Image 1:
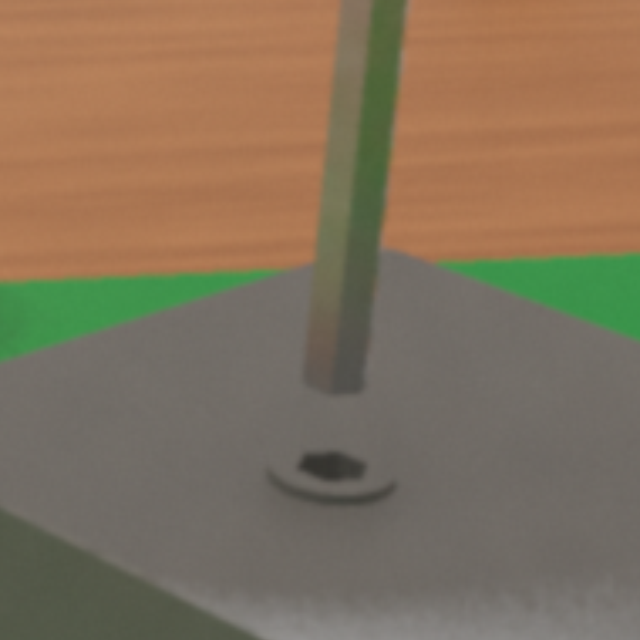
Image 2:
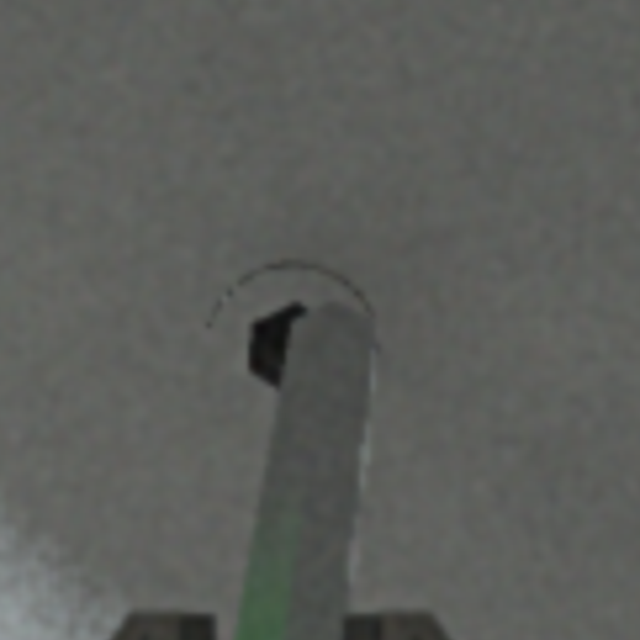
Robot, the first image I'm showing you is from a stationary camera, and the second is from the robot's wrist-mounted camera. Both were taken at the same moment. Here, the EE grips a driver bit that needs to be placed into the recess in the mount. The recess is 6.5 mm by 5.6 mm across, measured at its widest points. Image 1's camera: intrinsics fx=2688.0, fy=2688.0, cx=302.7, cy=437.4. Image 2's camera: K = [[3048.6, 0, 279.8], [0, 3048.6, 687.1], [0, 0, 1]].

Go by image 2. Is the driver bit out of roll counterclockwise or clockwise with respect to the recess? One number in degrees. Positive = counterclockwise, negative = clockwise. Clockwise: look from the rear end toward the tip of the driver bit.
4
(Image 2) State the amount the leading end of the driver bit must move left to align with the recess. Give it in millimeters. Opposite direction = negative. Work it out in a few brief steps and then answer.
Tip at [334, 343], recess at [293, 350]
Gap along the axis ≈ 6.1 mm
Pushed straight in, it lands at [336, 312]
Its miss has a component of 40.4 px right
Scale that way ≈ 15.59 px/mm
Offset = 40.4 / 15.59 = 2.6 mm
Answer: 2.6
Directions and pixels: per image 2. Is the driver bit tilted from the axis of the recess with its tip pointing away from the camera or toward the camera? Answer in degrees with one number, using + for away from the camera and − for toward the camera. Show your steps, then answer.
Tip at [334, 343]
30 mm back along its center line: [306, 540]
If it were straight, that would be at [326, 526]
The difference has a component of 15.3 px away from the camera
At about 17.35 px/mm, that's 15.3 / 17.35 = 0.9 mm
Its rear end leans asin(0.9 / 30) = 2° that way, so its tip points toward the camera
Answer: -2
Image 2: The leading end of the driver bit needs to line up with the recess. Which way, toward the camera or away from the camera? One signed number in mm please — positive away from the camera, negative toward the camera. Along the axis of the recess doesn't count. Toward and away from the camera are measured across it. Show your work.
Image 2: tip at [334, 343], recess at [293, 350]
Image 1: tip at [334, 383], recess at [332, 466]
Let g be the gap along the axis, d the offset away from image 2's camera, and s the offset to the right in image 2
s ≈ 2.6 mm
In image 2 it looks -0.6 mm out along the axis: 0.33 g + 0.95 d - 0.02 s = -0.6
In image 1 it looks 7.1 mm out along the axis: 0.91 g - 0.25 d + 0.33 s = 7.1
Solving: g = 6.1 mm, d = -2.7 mm
Answer: 2.7
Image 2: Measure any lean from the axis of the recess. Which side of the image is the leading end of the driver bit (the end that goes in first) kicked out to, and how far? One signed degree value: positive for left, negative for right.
-2°
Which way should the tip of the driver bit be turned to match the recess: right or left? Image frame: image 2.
Left
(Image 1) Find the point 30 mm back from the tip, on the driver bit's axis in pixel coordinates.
[370, 45]
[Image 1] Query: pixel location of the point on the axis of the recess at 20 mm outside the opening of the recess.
[355, 244]
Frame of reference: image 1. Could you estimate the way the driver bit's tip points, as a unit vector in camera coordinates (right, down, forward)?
[-0.09, 0.89, 0.45]
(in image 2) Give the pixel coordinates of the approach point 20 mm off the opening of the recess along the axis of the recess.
[283, 462]
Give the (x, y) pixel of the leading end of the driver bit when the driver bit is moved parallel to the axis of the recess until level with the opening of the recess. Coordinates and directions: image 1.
[327, 447]
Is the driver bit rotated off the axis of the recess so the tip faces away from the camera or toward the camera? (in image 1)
away
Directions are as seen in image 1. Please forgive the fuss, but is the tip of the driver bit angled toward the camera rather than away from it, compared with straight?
No
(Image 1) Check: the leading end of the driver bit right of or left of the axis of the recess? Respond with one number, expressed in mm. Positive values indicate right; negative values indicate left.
-0.6
